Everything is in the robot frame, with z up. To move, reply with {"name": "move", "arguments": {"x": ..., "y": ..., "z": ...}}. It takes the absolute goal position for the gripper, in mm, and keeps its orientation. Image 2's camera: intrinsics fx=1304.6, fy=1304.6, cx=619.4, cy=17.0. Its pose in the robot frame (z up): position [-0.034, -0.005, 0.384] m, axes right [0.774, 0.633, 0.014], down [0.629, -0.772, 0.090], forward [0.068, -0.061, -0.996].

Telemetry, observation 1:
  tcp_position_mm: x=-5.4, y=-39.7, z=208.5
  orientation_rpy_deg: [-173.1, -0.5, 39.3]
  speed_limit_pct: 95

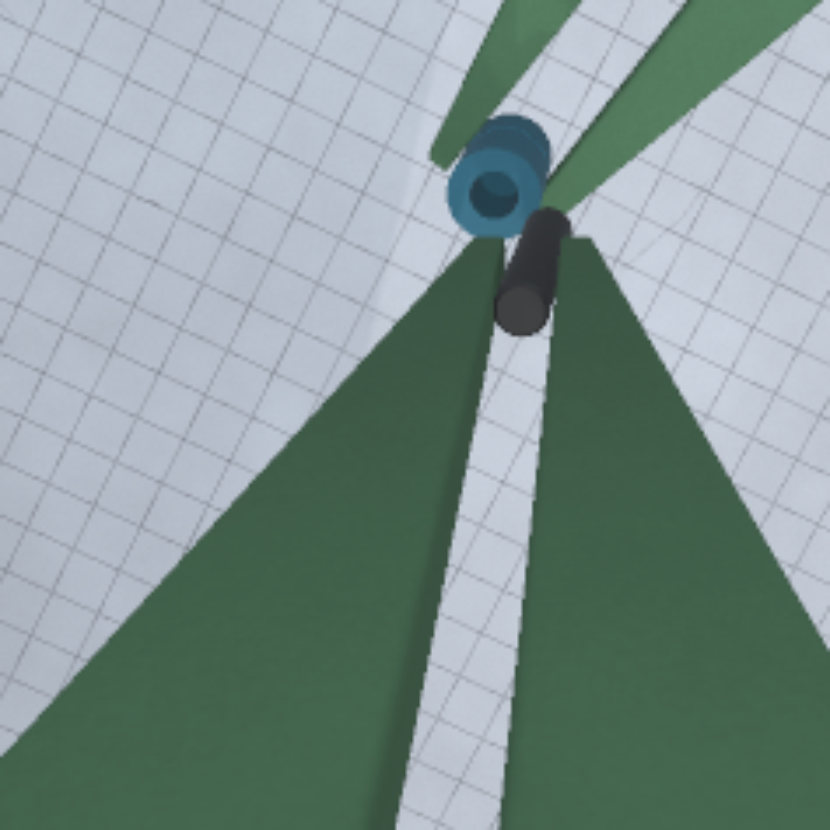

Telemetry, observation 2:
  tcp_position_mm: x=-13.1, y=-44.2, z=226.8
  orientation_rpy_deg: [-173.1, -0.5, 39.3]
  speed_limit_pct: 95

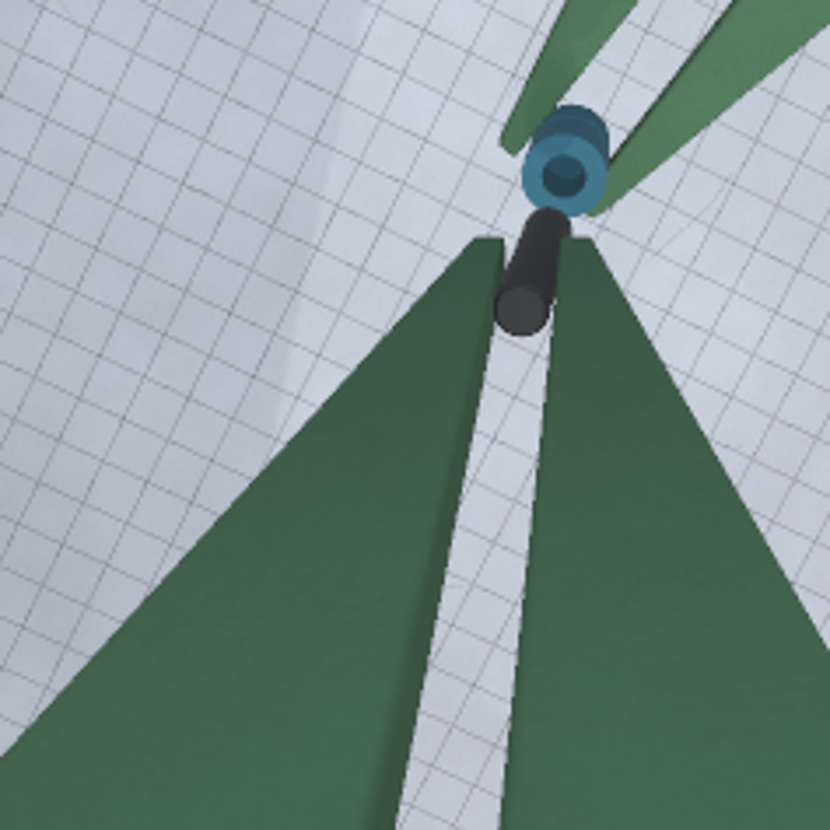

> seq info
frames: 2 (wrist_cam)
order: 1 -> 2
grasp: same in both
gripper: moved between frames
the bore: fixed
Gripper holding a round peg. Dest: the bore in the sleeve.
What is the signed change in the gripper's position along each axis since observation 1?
x=-7.7, y=-4.5, z=18.3

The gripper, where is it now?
x=-13.1, y=-44.2, z=226.8

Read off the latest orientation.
[-173.1, -0.5, 39.3]
